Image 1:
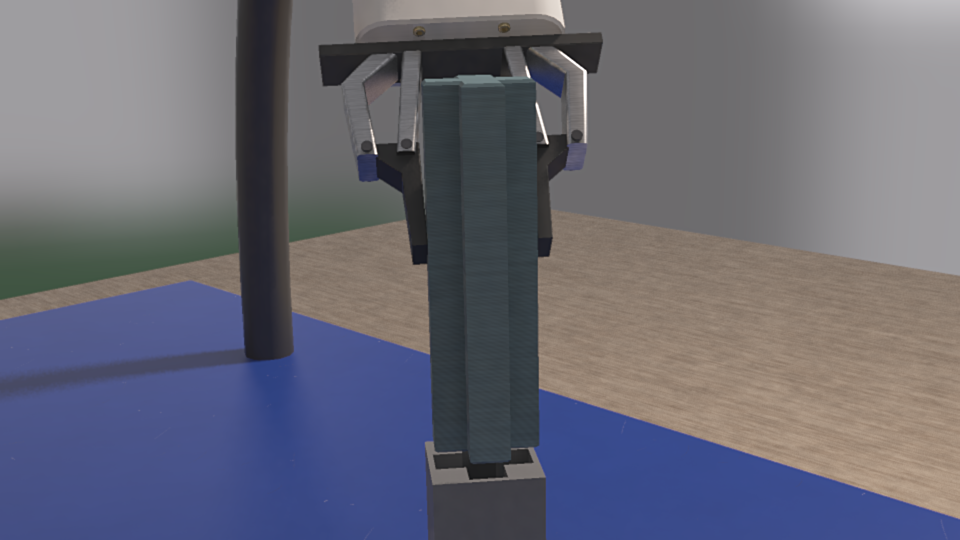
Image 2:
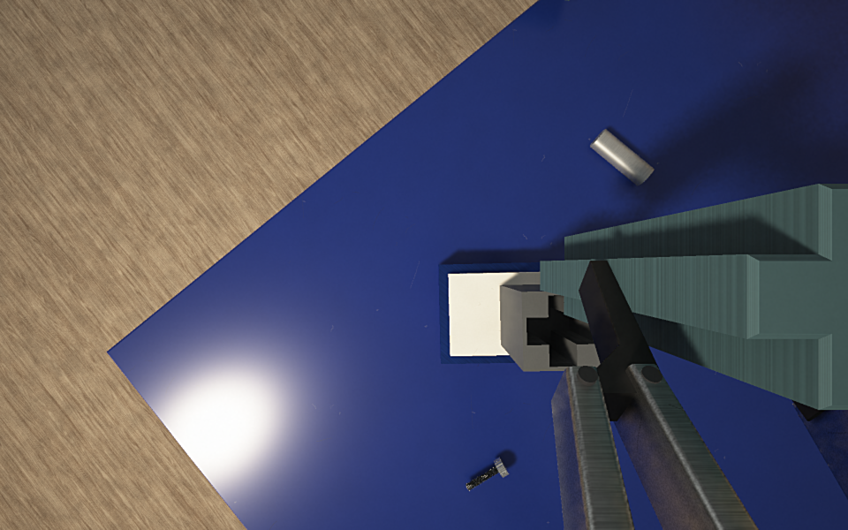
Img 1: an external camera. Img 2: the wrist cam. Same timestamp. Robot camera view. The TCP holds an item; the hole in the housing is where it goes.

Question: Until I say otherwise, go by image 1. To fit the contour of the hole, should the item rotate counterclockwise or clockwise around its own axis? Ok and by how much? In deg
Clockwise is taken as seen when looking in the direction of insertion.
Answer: 1 deg counterclockwise

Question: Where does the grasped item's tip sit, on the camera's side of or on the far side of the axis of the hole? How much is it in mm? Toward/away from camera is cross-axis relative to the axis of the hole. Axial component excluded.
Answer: 32 mm to the camera's side

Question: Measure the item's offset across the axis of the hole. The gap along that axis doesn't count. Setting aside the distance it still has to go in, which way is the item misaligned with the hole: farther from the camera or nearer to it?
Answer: Nearer

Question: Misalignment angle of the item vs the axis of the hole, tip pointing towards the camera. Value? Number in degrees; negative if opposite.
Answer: 0

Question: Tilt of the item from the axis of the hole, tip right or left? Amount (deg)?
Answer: 0 deg
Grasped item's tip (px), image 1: (485,443)
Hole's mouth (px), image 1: (482,458)
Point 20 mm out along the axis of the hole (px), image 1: (481,413)
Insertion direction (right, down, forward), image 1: [0.02, 0.97, 0.24]
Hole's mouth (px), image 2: (562,330)
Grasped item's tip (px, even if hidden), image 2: (578,275)
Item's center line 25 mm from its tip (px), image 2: (597,277)
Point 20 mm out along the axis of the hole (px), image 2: (575,337)
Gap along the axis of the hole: 20 mm
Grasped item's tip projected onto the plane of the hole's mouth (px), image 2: (565,274)
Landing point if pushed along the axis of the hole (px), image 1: (486,491)

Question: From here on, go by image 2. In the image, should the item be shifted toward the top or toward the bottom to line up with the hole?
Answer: Toward the bottom
